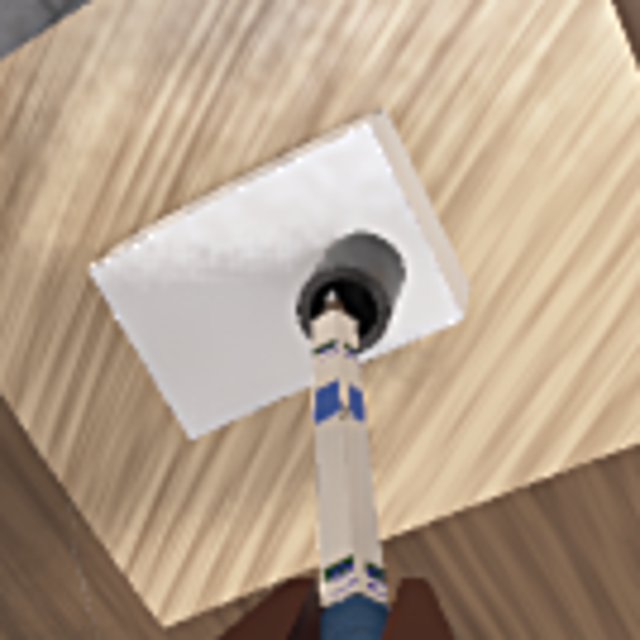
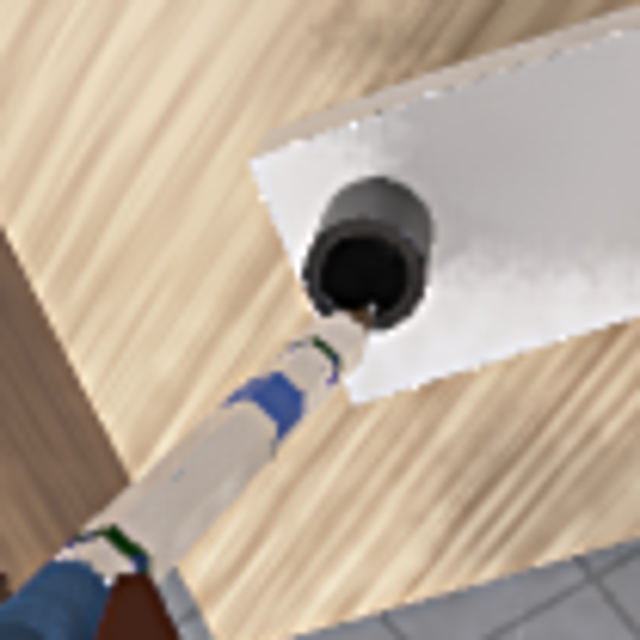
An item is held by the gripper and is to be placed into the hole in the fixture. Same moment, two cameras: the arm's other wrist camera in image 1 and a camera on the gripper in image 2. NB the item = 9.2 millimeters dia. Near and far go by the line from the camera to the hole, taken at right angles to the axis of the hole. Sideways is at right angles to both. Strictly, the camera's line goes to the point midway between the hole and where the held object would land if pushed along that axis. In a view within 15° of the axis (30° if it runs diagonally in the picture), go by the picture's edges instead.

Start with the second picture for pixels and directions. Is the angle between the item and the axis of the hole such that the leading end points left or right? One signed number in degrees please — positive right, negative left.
11.7

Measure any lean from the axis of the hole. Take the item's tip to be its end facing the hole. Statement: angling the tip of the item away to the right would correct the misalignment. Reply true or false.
false

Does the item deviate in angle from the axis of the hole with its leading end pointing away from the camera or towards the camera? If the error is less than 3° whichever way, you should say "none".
none

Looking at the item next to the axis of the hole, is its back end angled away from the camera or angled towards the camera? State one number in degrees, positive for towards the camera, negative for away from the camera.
1.8

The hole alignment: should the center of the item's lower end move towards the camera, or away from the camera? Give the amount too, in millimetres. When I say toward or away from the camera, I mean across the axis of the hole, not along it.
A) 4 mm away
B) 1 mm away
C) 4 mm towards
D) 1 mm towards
C

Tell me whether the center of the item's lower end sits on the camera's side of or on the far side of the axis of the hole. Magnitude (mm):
Far side, 4 mm
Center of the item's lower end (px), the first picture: [332, 296]
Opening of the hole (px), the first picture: [343, 311]
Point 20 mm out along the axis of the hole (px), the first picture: [325, 348]
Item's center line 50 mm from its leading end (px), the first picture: [338, 415]
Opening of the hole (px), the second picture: [364, 277]
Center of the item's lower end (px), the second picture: [371, 309]
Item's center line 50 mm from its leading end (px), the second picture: [263, 414]
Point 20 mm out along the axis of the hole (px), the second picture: [352, 321]
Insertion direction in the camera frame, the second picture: [0.06, -0.53, 0.85]
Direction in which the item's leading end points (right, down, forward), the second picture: [0.25, -0.44, 0.86]
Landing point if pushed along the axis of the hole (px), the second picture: [372, 303]
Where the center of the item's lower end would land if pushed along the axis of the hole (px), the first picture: [334, 291]
